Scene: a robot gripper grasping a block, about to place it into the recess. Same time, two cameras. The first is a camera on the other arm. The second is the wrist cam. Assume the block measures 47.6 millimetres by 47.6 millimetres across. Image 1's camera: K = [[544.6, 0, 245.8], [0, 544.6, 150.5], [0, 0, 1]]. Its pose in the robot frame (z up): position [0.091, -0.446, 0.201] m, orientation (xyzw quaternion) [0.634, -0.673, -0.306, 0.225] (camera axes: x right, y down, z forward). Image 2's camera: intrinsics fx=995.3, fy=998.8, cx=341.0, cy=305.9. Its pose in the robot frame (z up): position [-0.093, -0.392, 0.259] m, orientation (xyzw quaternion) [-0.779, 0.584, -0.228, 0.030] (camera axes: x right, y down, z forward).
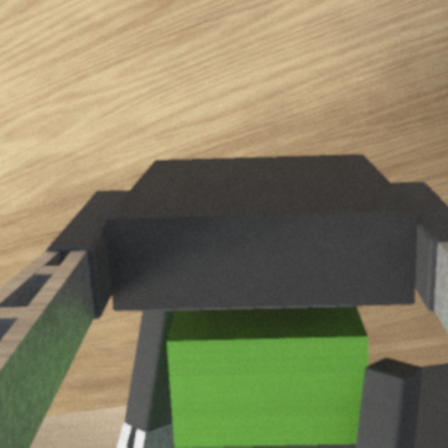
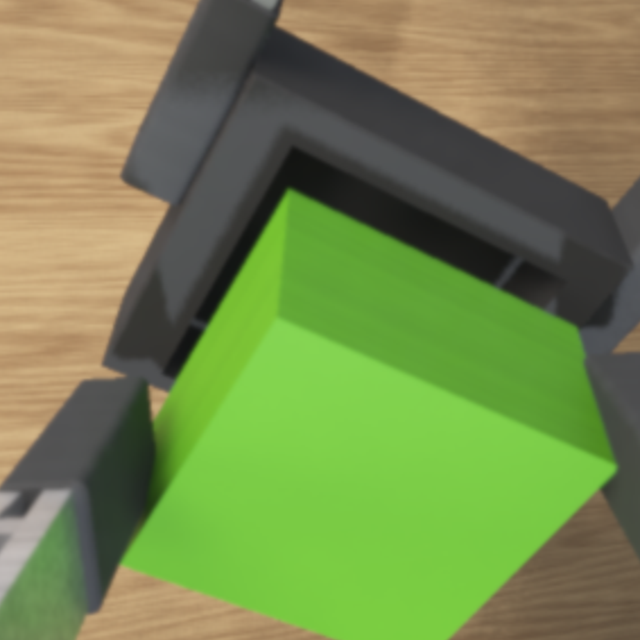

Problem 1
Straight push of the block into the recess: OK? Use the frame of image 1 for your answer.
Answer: Yes. It's lined up and straight, so slide it straight in.
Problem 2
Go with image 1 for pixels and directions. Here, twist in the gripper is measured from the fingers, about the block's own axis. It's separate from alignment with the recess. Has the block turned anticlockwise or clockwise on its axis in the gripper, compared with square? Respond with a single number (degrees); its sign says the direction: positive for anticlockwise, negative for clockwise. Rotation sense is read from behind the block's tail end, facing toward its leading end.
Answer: -31.7
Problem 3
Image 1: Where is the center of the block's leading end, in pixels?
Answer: (265, 293)
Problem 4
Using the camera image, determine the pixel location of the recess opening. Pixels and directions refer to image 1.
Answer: (264, 254)
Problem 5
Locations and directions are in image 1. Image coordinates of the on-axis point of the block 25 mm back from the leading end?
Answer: (267, 373)
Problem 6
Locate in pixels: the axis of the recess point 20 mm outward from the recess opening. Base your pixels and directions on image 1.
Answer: (266, 321)
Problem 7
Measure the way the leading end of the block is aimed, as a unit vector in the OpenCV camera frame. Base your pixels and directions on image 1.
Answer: [-0.04, -0.98, -0.20]
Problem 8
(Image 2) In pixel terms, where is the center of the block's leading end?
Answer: (357, 375)
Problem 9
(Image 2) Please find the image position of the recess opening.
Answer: (357, 329)
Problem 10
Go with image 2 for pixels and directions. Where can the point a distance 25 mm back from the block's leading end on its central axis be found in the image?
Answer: (358, 496)
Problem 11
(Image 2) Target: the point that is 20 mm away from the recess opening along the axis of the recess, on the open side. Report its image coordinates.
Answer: (357, 412)
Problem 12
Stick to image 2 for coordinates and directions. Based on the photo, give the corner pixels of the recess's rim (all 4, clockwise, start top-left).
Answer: (292, 145), (567, 281), (408, 474), (160, 374)
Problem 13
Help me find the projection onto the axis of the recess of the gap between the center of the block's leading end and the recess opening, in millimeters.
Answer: 11.5 mm
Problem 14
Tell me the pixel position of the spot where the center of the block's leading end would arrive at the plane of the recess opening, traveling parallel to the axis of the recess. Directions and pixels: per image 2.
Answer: (356, 330)
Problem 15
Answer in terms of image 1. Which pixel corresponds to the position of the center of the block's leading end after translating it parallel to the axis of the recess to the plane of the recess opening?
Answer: (264, 254)
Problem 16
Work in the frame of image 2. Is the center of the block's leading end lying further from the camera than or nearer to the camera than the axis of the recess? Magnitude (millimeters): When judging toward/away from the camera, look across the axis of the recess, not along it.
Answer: Further, 0.1 mm
